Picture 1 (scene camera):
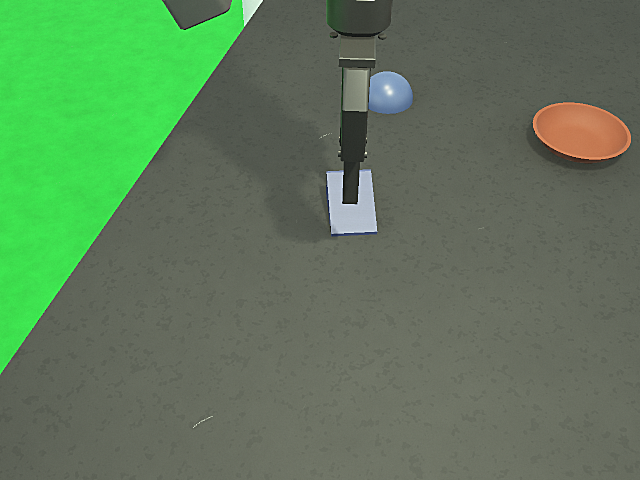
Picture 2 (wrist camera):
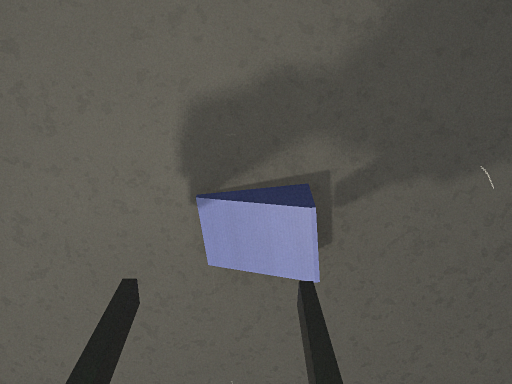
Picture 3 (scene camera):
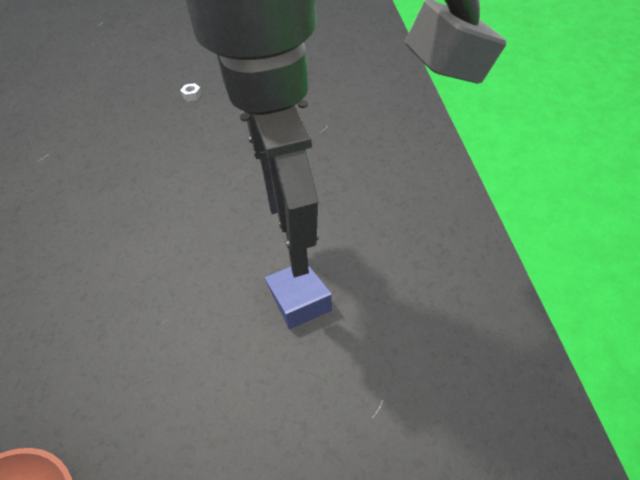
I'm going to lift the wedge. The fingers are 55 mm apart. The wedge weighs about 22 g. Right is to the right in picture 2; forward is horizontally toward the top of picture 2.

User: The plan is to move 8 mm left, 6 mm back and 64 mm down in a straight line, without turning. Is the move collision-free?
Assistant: No
